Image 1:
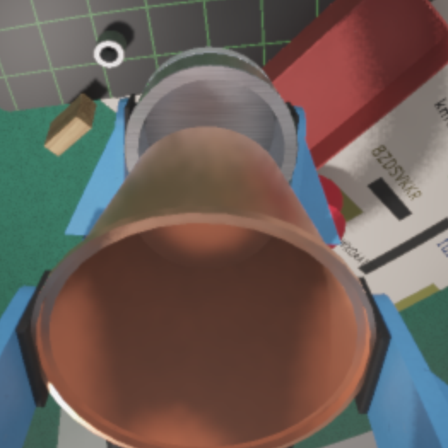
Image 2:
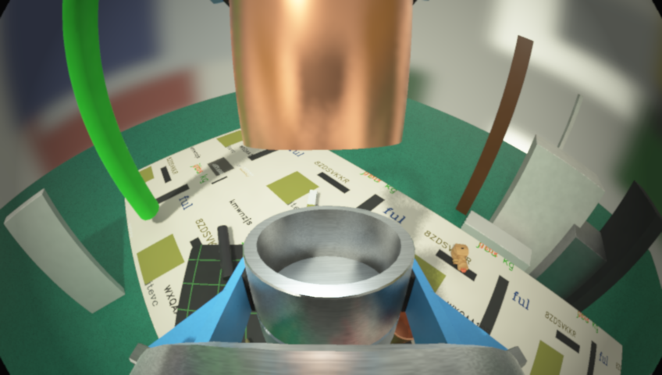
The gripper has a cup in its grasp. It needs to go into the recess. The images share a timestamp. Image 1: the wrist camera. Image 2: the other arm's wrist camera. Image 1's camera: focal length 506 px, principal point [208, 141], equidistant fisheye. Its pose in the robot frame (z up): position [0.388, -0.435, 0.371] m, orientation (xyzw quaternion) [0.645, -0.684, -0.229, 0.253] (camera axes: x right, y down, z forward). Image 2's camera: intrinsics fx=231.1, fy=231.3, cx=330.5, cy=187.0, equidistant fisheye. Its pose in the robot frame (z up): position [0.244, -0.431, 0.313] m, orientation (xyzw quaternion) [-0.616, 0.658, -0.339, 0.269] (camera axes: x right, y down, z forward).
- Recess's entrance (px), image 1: [211, 151]
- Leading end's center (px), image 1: [206, 203]
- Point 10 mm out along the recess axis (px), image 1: [212, 163]
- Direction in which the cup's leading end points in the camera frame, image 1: [0.01, -0.33, 0.94]
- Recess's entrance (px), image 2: [328, 237]
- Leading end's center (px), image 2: [322, 137]
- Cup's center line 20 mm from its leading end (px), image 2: [321, 60]
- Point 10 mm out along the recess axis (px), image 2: [329, 207]
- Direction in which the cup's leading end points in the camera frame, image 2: [0.01, 0.95, 0.32]
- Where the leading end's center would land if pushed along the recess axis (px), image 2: [322, 242]
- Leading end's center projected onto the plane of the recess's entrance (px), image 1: [205, 160]

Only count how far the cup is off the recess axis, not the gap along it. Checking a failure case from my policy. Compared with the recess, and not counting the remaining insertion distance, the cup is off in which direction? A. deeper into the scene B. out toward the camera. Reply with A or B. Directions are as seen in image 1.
A

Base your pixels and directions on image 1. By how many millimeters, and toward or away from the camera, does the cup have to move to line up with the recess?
2.8 mm toward the camera.

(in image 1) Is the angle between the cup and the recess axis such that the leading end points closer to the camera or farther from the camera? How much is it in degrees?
1° closer

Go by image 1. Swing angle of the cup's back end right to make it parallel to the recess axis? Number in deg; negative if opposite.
1

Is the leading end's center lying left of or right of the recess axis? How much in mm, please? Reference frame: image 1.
2.1 mm left
